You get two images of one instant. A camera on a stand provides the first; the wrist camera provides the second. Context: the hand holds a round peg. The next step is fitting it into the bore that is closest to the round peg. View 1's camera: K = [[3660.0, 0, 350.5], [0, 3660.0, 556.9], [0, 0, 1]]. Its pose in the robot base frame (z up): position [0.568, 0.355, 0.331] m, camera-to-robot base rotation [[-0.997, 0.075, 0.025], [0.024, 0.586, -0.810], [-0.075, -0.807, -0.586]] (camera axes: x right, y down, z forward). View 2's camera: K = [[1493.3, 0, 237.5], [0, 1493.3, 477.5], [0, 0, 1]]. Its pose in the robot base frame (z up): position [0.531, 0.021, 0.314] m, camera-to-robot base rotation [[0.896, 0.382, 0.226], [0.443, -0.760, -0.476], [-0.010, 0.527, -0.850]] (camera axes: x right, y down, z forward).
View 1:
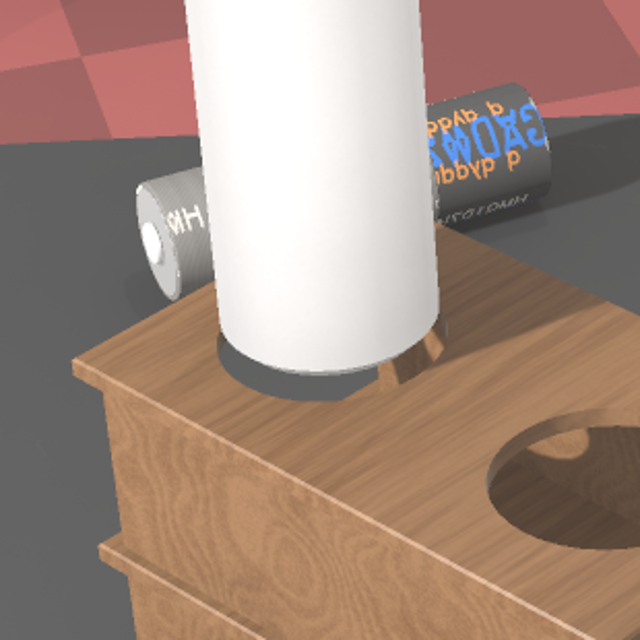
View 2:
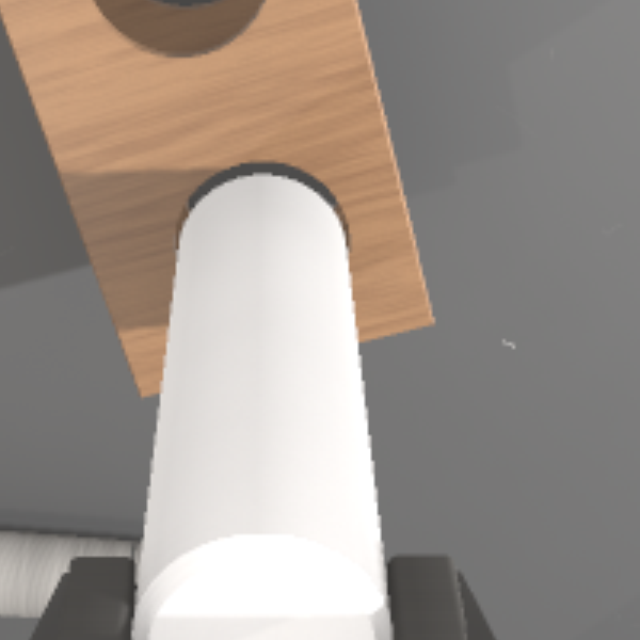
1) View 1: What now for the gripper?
It's lined up and straight, so guide it straight in.
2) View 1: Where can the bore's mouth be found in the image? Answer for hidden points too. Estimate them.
(331, 337)
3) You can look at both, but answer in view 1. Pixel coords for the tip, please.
(330, 323)
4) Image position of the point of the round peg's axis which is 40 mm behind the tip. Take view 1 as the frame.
(308, 67)
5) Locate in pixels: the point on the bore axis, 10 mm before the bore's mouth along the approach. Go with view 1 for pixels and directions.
(326, 276)
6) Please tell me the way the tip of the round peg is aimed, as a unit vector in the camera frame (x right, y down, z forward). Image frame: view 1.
[0.07, 0.81, 0.58]
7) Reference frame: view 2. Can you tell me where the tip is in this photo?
(262, 250)
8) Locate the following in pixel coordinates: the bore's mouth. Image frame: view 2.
(262, 245)
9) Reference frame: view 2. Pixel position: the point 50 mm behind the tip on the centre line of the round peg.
(262, 379)
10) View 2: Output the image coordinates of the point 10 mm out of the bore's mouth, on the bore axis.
(262, 267)
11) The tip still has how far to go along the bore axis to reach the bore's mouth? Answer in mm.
2.3 mm
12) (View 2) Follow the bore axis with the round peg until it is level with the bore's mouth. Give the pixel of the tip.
(262, 245)
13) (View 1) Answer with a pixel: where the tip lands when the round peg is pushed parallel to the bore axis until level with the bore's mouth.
(331, 337)
